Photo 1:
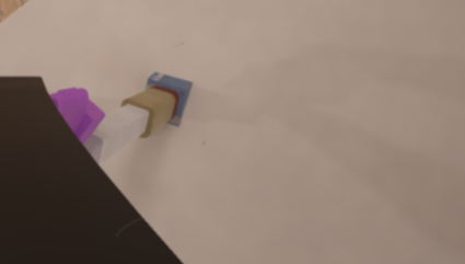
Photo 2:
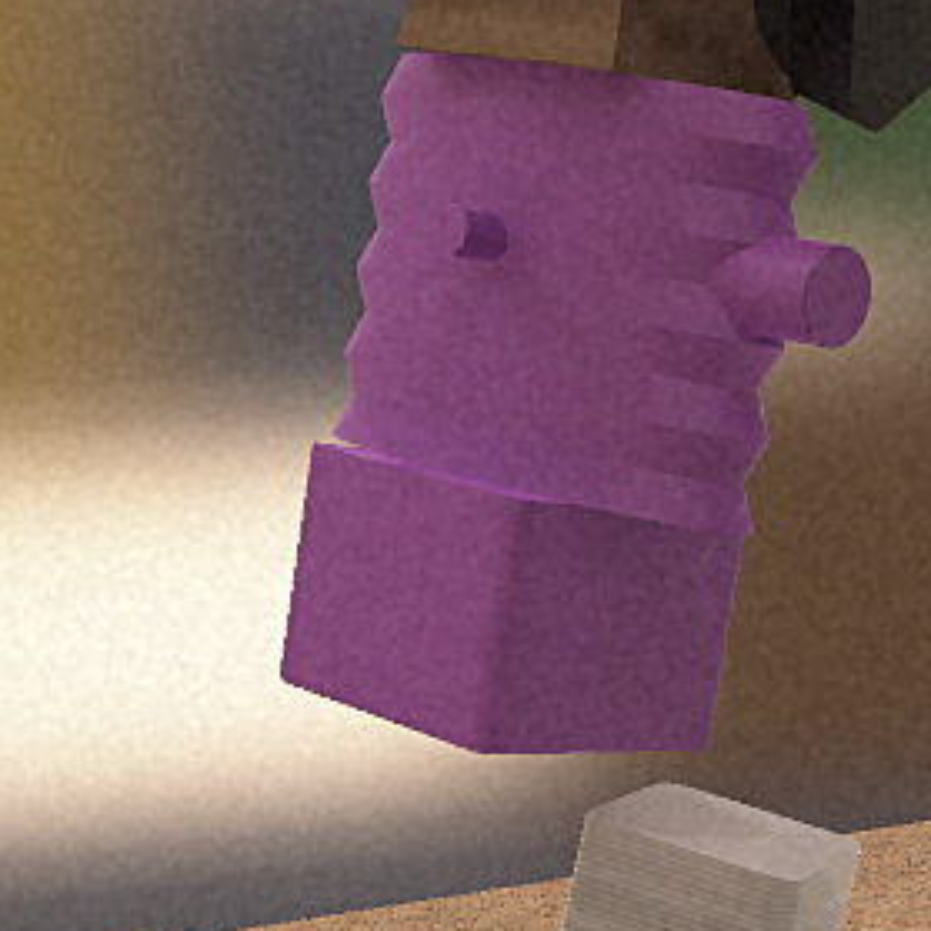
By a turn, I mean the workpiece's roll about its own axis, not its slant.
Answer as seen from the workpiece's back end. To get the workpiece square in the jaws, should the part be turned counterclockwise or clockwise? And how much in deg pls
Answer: counterclockwise, 23°

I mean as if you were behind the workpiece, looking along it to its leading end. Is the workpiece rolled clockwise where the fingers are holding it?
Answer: yes

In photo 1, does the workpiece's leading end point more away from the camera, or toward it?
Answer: away
